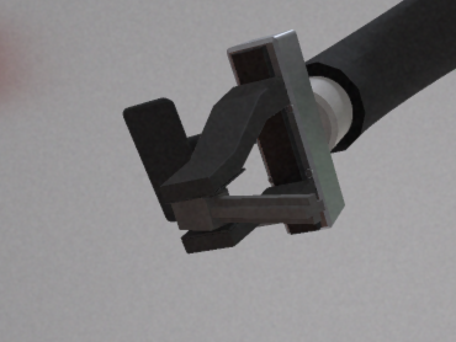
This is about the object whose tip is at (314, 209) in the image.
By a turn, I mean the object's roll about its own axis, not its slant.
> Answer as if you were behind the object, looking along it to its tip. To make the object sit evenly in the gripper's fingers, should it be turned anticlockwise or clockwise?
clockwise

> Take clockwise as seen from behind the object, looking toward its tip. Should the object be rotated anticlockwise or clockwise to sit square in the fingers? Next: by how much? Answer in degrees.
6° clockwise
